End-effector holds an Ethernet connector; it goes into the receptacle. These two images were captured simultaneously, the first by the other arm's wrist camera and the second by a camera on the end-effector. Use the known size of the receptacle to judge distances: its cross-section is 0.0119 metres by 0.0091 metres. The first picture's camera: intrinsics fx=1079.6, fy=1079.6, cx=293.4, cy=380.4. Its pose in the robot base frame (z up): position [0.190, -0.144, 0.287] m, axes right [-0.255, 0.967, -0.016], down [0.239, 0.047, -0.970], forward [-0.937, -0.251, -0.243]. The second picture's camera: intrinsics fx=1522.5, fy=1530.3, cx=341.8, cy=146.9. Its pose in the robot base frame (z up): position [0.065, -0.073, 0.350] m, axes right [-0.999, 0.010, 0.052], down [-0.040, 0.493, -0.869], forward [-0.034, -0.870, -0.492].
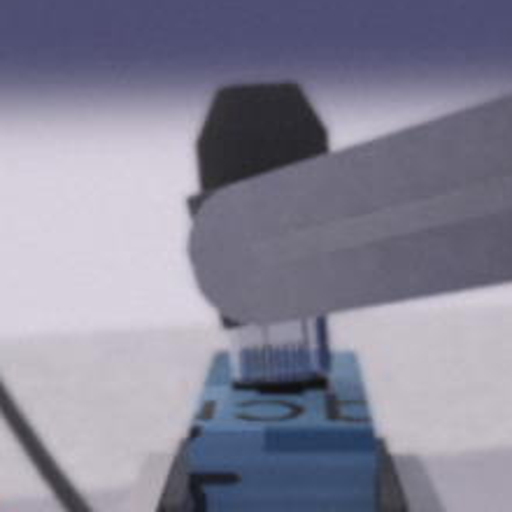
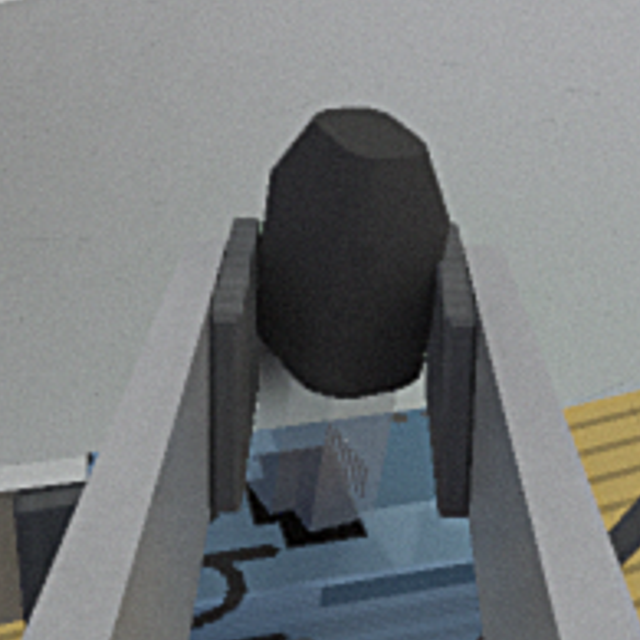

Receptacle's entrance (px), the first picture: [281, 383]
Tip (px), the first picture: [281, 377]
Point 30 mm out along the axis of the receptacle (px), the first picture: [281, 142]
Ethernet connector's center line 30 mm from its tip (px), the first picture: [261, 137]
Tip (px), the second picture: [311, 487]
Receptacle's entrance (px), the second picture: [310, 494]
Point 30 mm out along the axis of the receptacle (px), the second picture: [327, 222]
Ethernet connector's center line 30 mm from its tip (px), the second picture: [359, 196]
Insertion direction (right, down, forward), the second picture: [-0.06, 0.86, 0.51]
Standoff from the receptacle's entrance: 0.9 mm
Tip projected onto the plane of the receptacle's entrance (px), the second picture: [310, 494]
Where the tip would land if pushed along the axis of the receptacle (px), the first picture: [281, 383]
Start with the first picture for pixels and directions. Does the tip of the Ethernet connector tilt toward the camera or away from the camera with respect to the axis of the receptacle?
Toward
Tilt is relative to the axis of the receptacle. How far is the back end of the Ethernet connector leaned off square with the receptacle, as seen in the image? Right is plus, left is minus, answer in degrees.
-5°
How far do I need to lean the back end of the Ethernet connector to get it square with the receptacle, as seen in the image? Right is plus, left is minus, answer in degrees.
5°
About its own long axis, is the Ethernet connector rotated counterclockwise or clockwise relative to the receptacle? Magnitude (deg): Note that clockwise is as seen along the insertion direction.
Counterclockwise, 14 degrees
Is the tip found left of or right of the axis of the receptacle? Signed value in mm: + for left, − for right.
0.0
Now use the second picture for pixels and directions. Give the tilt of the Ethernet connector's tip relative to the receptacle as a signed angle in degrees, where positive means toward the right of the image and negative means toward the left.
-5°
